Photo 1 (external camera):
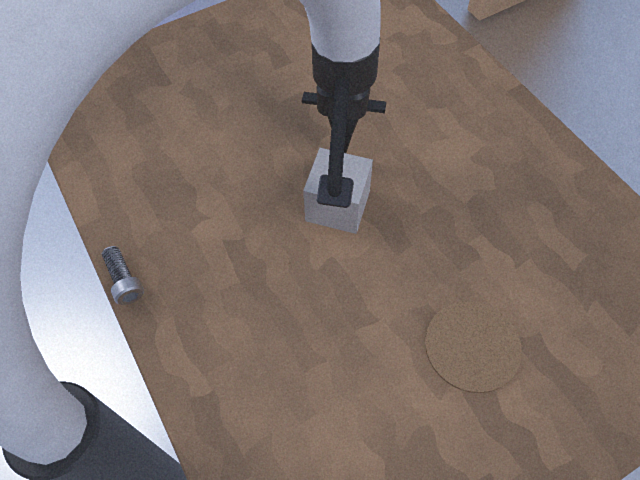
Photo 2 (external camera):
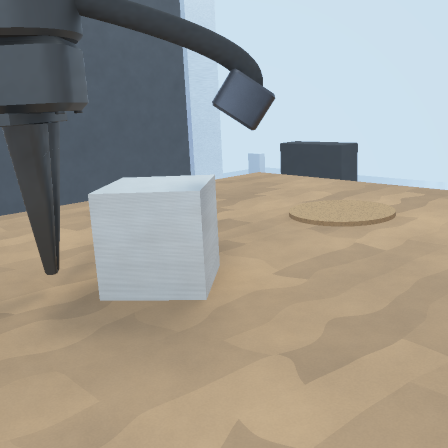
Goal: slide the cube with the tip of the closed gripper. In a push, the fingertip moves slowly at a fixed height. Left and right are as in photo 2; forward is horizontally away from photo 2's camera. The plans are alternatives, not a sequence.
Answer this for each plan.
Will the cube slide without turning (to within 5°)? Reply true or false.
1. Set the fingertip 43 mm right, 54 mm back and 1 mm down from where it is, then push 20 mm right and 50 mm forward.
true
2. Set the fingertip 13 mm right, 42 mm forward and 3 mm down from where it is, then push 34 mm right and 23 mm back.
true
